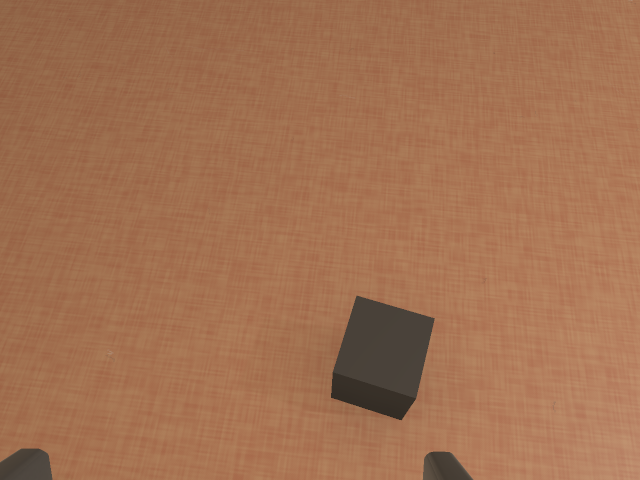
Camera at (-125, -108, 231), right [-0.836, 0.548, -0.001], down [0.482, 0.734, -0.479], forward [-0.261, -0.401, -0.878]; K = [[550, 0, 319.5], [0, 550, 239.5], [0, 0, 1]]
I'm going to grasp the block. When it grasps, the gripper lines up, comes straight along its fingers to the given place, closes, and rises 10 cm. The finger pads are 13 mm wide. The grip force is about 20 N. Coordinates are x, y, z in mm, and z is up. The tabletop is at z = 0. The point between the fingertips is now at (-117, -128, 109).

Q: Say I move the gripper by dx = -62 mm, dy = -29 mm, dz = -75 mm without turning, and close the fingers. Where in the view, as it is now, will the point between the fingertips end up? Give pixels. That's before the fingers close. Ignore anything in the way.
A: (371, 327)

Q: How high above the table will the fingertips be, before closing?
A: 34 mm

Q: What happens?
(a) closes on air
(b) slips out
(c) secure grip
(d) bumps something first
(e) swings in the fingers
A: c

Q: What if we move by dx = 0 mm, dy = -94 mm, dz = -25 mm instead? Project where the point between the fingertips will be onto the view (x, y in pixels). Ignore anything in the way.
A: (101, 211)

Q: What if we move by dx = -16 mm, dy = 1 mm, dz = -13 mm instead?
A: (306, 444)

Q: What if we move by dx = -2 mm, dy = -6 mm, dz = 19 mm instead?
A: (215, 428)

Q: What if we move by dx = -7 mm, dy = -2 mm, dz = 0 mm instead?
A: (261, 446)

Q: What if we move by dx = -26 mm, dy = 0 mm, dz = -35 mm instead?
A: (336, 432)

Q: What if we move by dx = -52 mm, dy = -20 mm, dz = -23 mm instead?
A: (375, 309)
